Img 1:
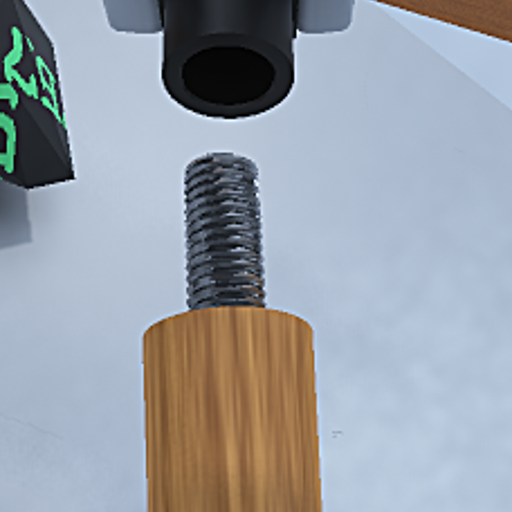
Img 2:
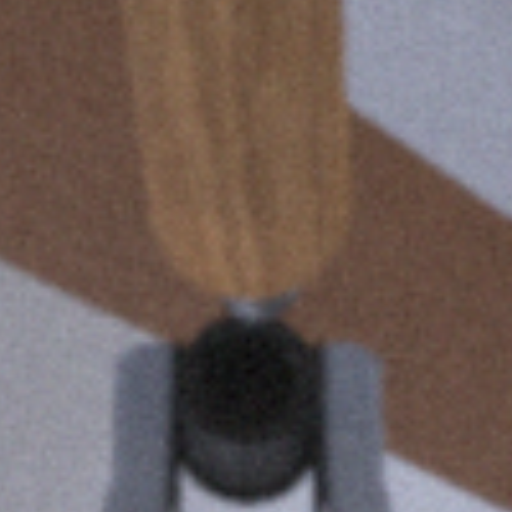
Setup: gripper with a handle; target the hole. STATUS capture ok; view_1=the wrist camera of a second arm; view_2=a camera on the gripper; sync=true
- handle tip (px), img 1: [221, 171]
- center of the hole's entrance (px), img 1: [228, 78]
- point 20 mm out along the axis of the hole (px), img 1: [227, 218]
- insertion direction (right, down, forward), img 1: [-0.01, -0.92, 0.39]
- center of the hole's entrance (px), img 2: [248, 377]
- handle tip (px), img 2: [258, 282]
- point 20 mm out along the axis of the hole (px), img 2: [249, 327]
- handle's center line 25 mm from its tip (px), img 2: [251, 200]
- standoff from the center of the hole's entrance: 7.5 mm
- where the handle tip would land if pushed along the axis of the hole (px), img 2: [258, 302]
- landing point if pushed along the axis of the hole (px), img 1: [221, 123]
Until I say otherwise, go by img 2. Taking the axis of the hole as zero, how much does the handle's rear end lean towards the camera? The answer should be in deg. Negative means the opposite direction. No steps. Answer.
-1
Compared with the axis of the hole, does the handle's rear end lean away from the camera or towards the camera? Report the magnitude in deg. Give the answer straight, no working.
1° away
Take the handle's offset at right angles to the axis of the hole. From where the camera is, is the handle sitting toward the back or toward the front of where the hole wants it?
back
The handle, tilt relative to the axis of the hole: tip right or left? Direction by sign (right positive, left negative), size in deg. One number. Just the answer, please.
2
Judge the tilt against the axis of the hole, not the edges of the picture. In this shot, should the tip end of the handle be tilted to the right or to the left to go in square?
It should be tilted to the left.
